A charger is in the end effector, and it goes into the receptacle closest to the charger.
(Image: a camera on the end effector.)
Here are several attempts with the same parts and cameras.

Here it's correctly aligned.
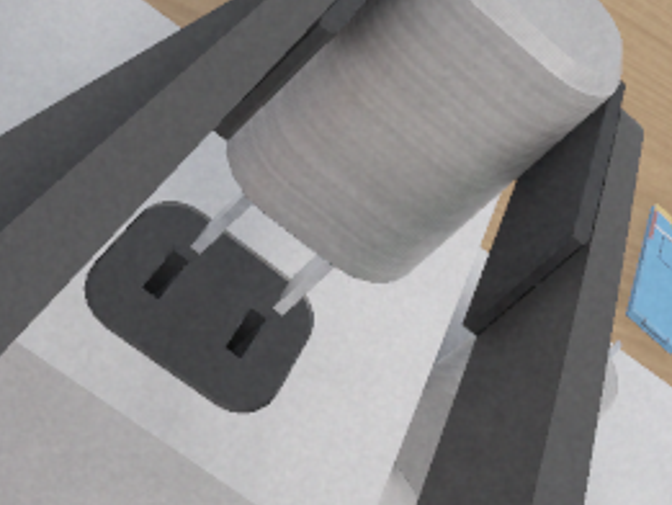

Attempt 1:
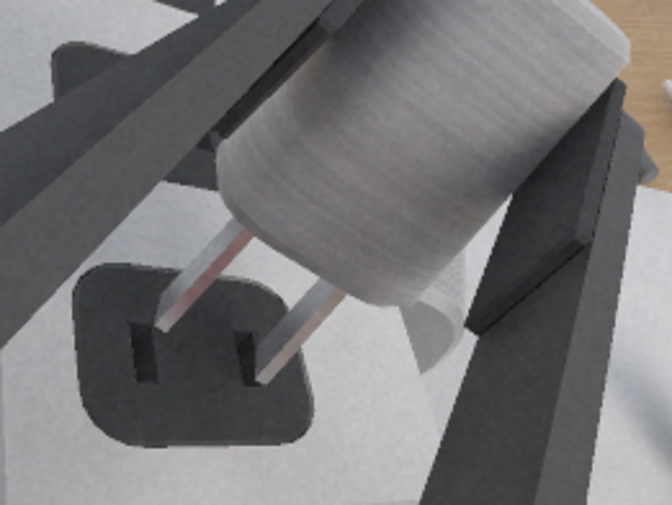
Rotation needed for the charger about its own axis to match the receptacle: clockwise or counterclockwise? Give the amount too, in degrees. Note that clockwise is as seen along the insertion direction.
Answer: 26° counterclockwise
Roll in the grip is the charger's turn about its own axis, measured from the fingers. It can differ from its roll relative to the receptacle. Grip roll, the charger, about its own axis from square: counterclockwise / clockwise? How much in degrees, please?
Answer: 11° counterclockwise
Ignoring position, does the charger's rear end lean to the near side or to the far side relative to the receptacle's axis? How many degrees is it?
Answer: 14° to the far side
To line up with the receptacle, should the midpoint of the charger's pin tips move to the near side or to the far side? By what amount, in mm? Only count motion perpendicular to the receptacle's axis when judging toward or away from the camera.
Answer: 0.0 mm

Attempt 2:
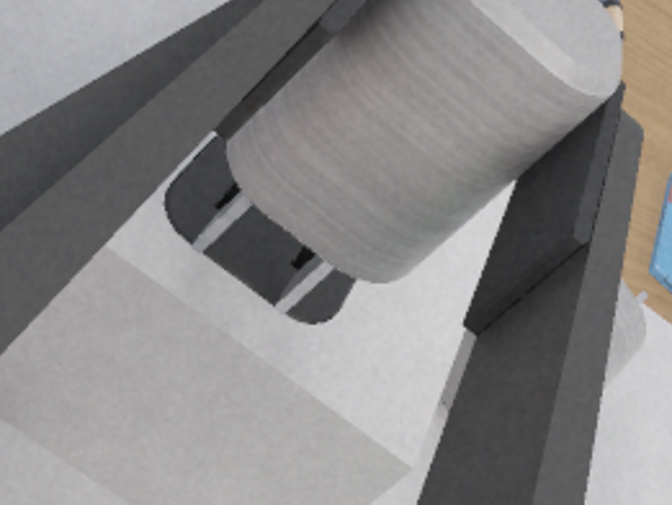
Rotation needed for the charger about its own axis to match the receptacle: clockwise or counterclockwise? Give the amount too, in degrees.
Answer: 0°
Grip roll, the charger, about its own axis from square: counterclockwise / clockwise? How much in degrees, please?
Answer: 0°
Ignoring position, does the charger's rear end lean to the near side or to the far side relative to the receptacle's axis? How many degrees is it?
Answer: 0°
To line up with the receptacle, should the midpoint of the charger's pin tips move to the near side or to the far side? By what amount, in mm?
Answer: 10.0 mm to the far side

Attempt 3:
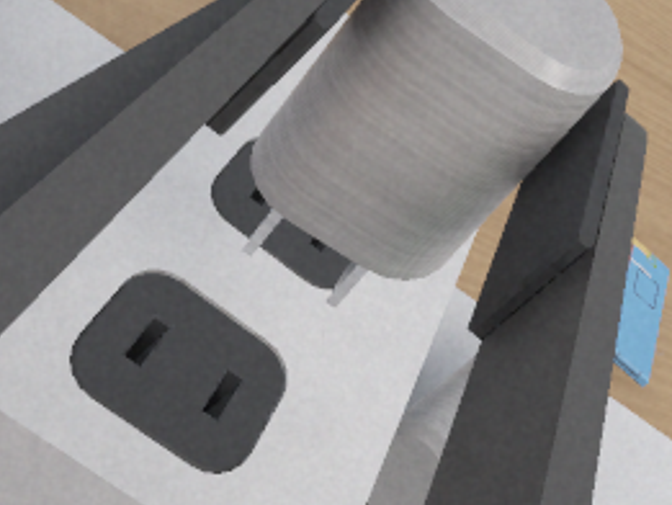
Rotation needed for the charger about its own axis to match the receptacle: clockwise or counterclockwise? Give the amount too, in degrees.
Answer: 0°
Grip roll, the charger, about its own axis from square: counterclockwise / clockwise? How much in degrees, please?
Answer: 0°
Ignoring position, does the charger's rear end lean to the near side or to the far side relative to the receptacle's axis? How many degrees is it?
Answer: 8° to the near side
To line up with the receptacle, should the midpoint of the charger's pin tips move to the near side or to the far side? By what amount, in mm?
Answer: 0.3 mm to the near side

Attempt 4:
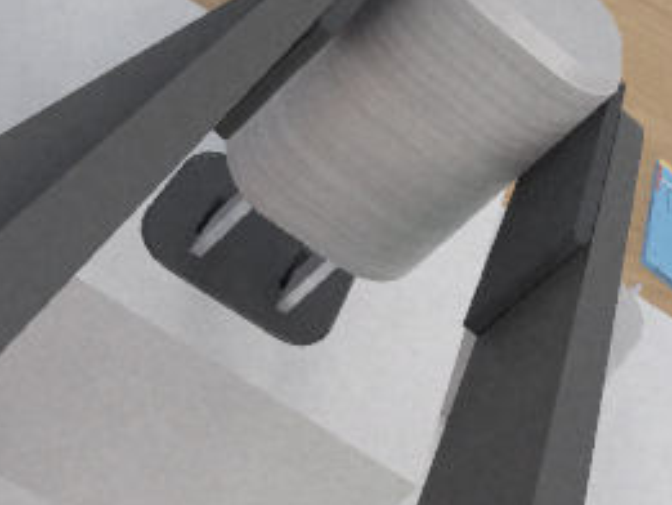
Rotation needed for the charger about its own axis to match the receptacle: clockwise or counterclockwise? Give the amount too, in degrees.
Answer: 1° clockwise
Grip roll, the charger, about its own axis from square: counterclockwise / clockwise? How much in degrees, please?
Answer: 4° counterclockwise
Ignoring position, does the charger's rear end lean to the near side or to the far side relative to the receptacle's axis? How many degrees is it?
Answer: 1° to the near side
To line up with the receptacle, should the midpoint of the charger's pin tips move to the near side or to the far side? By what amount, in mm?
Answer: 5.2 mm to the far side

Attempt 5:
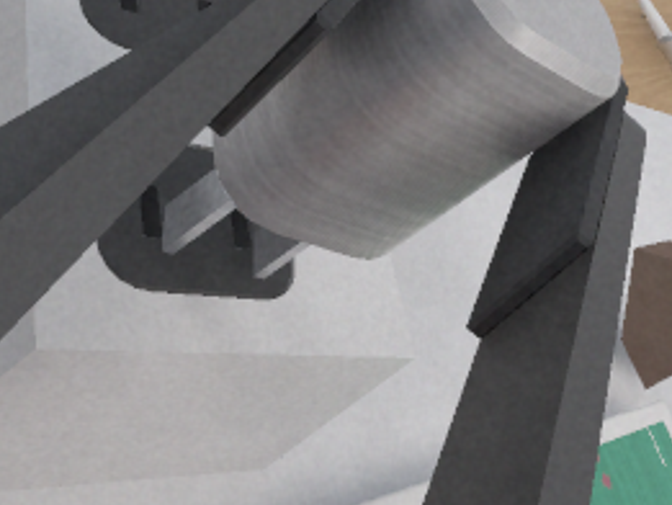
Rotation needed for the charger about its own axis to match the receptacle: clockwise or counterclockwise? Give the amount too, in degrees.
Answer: 9° counterclockwise
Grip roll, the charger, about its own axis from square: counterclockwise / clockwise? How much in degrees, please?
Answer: 31° counterclockwise
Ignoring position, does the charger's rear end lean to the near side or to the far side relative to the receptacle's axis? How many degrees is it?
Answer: 1° to the near side
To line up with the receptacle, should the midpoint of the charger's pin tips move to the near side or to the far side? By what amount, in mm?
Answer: 2.8 mm to the far side

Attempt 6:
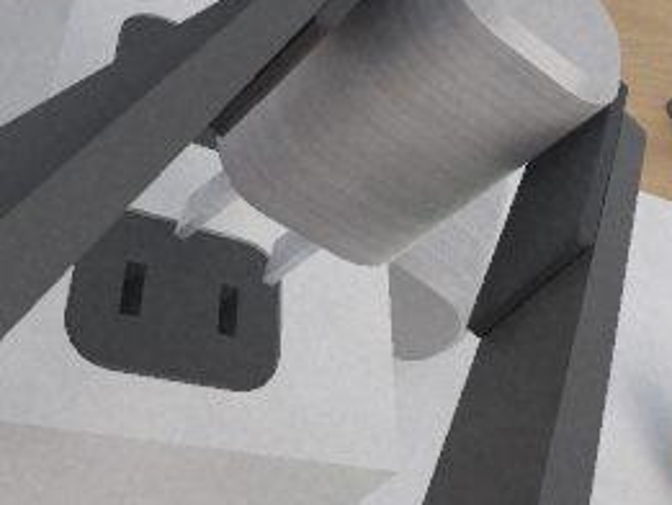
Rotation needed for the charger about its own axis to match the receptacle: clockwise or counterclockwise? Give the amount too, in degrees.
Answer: 13° counterclockwise
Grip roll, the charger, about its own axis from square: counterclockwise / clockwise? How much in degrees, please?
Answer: 15° counterclockwise
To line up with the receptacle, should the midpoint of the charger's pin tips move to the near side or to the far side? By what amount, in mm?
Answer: 1.9 mm to the near side
